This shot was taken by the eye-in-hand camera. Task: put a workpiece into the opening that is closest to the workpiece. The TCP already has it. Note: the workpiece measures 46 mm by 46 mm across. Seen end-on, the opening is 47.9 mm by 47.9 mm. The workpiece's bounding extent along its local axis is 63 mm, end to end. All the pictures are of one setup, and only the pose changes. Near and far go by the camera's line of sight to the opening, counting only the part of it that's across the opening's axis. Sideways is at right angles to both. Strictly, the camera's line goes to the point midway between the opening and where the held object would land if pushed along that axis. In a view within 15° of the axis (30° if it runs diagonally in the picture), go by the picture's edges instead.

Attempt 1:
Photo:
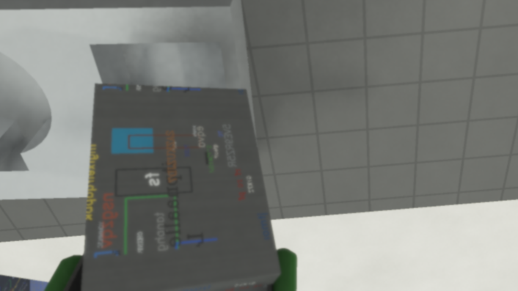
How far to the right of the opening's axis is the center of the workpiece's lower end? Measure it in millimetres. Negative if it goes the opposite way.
+4.8
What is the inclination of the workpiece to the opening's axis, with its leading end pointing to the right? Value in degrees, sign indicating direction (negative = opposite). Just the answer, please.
-20
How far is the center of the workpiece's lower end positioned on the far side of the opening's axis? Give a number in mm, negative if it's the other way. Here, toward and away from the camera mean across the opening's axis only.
-5.1
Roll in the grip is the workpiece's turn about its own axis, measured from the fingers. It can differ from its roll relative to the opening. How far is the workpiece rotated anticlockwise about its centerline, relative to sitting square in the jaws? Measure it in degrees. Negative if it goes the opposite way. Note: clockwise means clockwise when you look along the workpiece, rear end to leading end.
-20
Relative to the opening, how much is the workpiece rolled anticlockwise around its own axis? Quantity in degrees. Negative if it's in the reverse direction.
-18
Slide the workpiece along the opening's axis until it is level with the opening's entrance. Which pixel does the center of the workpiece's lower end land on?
(183, 92)
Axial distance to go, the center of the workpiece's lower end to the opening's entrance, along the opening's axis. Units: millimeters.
23.4 mm

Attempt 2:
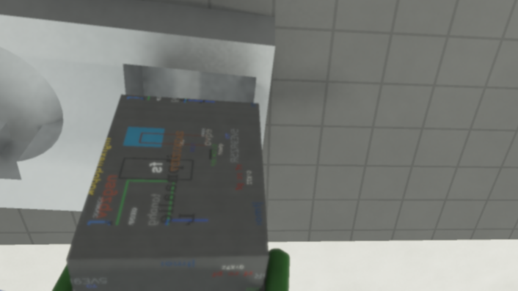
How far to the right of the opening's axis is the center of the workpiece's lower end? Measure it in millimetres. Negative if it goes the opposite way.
+2.3
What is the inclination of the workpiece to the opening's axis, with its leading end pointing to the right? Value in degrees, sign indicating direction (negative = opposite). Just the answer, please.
-5
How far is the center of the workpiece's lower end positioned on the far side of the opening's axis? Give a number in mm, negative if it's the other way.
+1.3
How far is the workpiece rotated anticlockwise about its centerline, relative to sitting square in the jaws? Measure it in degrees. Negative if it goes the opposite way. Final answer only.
-12
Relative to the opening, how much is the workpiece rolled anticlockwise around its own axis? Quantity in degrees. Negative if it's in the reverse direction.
-1
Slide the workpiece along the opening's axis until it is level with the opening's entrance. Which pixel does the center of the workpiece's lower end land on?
(196, 126)
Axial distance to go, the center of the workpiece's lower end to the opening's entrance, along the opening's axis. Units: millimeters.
13.0 mm

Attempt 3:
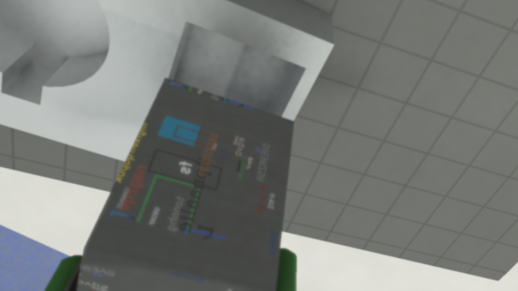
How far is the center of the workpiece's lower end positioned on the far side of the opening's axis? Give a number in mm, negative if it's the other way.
+7.7
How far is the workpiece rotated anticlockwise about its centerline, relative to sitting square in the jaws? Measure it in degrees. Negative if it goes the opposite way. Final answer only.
-24
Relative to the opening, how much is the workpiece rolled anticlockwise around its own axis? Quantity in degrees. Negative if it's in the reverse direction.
+1
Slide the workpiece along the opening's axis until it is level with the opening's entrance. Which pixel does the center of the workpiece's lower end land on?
(224, 108)
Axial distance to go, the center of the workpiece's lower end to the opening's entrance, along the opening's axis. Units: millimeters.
21.7 mm

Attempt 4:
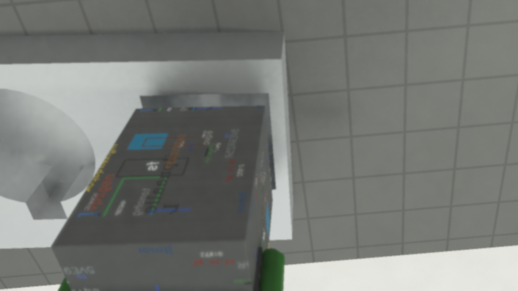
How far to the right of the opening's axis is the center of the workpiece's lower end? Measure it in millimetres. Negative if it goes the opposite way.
0.0
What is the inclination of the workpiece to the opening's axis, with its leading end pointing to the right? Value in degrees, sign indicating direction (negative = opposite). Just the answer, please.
0
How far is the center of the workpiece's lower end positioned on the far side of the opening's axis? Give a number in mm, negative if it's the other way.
0.0
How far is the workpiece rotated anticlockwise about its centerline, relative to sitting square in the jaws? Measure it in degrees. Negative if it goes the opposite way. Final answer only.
0
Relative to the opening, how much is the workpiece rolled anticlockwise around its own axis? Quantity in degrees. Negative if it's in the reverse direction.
0
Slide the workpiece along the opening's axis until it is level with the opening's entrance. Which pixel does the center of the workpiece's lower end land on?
(212, 146)
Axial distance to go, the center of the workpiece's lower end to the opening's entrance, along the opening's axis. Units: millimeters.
7.2 mm

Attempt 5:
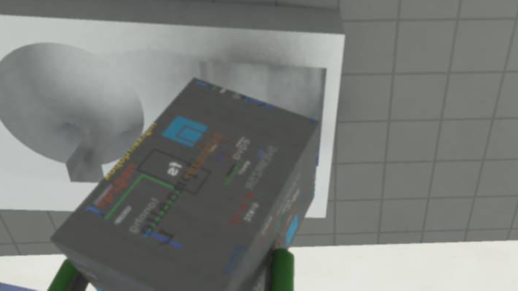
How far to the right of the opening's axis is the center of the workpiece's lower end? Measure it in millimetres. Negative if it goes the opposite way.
-0.4
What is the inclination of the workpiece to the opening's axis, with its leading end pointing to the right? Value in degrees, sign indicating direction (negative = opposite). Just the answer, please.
+21
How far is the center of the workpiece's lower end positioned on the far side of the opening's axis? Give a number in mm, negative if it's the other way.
-2.7
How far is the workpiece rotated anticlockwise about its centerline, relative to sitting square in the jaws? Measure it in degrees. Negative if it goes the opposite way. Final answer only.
-3
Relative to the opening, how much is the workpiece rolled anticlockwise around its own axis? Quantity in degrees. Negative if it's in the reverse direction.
-2
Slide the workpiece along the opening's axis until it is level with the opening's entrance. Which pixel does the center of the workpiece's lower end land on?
(263, 112)
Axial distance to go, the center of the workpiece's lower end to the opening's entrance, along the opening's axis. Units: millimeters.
19.9 mm
